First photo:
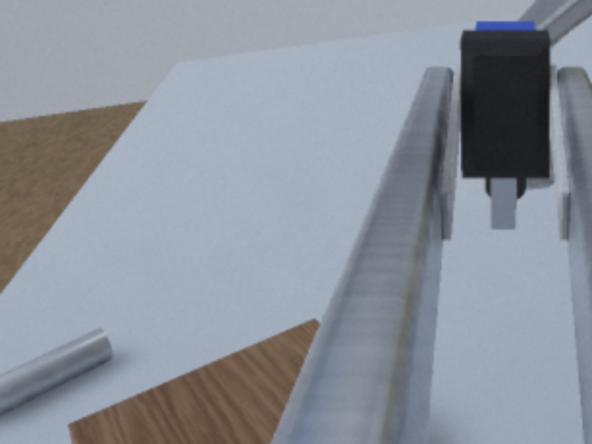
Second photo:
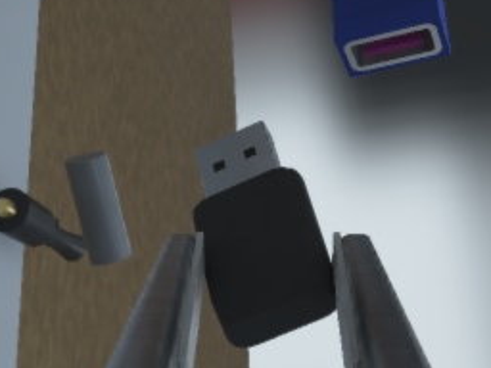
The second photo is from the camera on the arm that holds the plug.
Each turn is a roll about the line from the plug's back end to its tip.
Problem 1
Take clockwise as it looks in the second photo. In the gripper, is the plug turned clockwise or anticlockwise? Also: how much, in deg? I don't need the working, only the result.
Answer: 22 deg anticlockwise
